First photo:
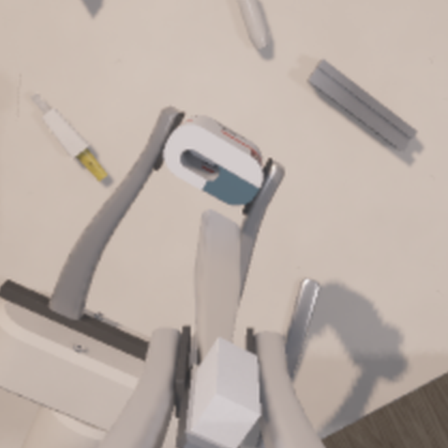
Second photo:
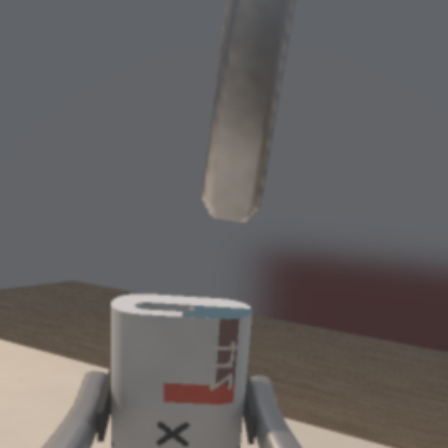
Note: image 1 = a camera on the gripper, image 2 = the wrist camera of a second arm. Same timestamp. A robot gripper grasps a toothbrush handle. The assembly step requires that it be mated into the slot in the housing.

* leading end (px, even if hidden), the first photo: (220, 219)
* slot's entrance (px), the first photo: (199, 164)
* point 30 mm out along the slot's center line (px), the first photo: (192, 178)
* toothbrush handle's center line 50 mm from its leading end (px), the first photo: (217, 278)
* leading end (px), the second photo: (228, 218)
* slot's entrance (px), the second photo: (164, 306)
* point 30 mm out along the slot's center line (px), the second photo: (167, 187)
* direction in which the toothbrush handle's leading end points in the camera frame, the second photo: [-0.16, 0.91, 0.39]
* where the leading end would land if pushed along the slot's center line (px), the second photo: (221, 319)
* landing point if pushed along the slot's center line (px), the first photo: (224, 205)
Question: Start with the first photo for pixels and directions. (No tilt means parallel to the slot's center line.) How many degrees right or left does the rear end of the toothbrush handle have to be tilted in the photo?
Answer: 2° left.
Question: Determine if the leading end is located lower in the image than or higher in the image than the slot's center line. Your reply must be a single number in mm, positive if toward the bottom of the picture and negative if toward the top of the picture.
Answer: 15.1
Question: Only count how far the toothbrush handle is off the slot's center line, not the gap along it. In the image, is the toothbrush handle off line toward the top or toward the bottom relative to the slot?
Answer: Toward the bottom
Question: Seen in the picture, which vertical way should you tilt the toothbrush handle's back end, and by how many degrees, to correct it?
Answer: Up, 6°
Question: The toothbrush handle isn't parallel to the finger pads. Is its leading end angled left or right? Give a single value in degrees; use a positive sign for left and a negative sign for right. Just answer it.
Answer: 0
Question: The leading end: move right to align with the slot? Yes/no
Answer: no
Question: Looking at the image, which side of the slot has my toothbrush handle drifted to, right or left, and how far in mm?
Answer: Right, 8.3 mm
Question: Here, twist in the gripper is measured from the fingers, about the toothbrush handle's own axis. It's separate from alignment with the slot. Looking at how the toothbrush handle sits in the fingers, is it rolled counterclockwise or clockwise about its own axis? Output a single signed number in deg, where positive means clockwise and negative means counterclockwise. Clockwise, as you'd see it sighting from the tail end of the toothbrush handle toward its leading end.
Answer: 28
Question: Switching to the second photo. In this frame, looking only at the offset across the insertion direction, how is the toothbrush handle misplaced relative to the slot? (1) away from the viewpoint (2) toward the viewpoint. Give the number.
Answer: 2
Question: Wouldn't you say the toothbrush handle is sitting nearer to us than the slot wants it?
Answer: Yes
